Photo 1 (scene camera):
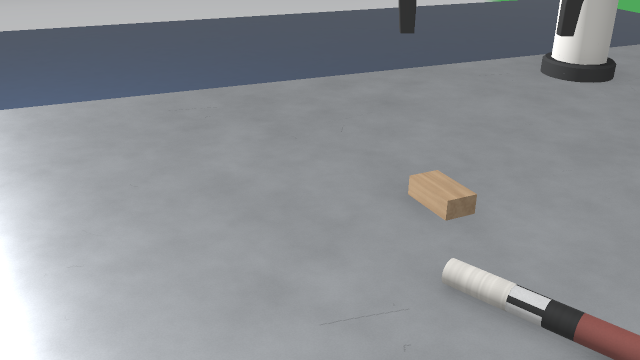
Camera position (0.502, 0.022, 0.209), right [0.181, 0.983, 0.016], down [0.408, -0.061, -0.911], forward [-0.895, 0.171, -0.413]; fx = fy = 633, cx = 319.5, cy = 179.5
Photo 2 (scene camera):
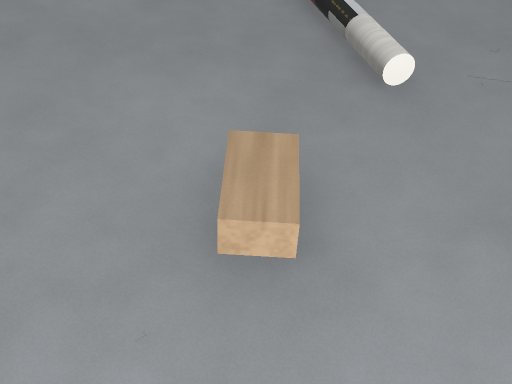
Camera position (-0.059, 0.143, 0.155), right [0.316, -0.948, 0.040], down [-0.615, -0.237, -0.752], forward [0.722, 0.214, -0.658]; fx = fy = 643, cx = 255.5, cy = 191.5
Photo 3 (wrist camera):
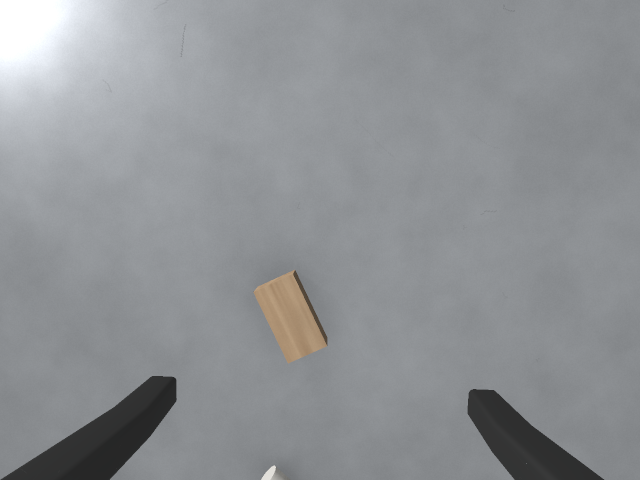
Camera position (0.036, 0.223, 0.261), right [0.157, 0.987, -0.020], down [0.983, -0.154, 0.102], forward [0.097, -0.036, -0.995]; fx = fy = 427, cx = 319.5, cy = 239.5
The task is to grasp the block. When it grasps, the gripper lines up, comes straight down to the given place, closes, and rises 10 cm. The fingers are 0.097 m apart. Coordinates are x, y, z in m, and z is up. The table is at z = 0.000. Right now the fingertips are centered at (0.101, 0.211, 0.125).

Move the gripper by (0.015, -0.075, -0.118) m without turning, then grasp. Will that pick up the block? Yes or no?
No

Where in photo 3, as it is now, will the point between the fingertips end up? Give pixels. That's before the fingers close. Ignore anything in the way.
(208, 347)

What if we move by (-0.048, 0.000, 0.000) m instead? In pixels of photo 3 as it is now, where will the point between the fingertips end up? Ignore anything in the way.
(297, 254)

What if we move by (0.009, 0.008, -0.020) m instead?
(347, 392)

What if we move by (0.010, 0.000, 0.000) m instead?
(326, 424)

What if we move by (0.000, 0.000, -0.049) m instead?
(323, 345)
